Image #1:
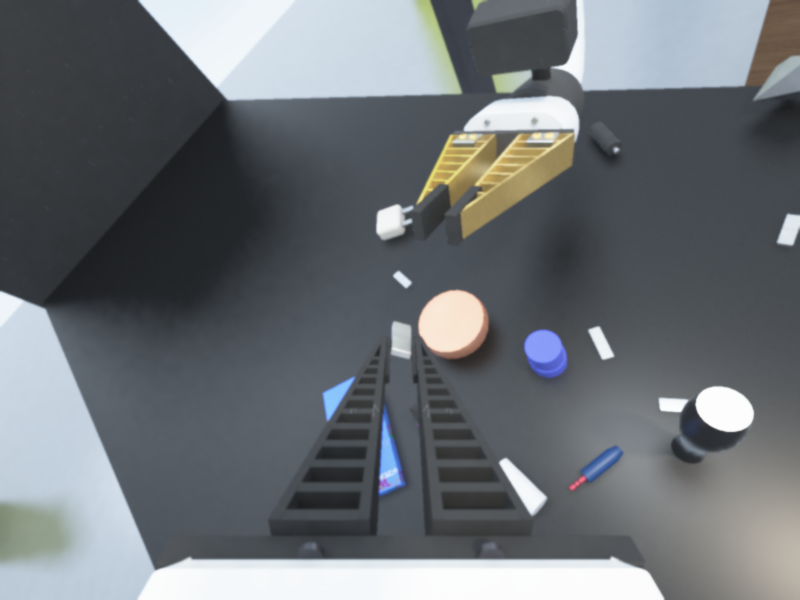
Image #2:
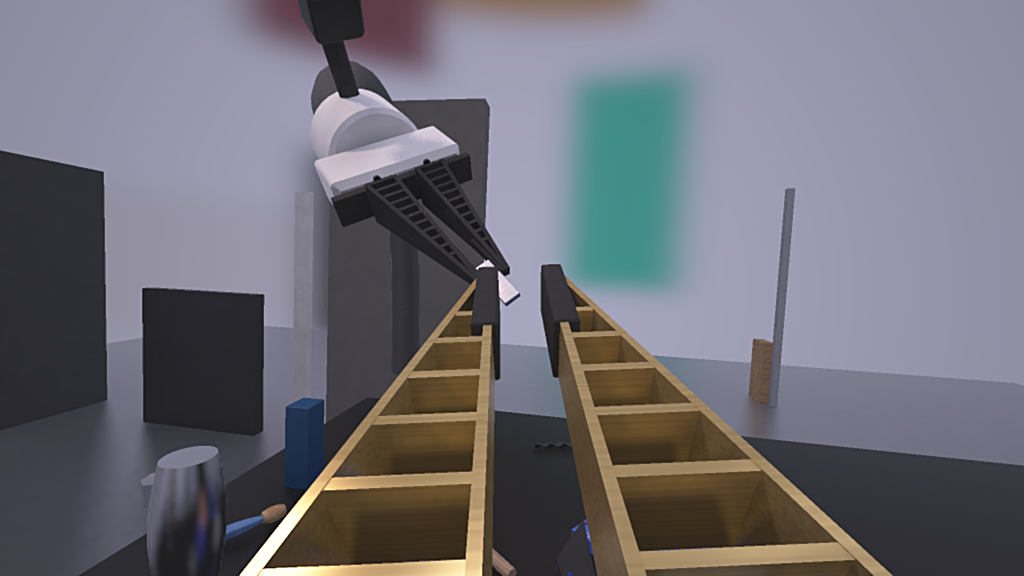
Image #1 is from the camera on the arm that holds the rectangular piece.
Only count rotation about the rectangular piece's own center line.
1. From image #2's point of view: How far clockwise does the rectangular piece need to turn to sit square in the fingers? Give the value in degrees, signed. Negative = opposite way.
+15.4
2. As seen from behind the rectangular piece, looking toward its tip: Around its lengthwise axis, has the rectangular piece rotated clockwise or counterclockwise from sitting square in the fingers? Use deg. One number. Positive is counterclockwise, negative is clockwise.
-15.4
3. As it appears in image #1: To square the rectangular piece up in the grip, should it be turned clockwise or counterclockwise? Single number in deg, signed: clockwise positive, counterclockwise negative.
-15.4
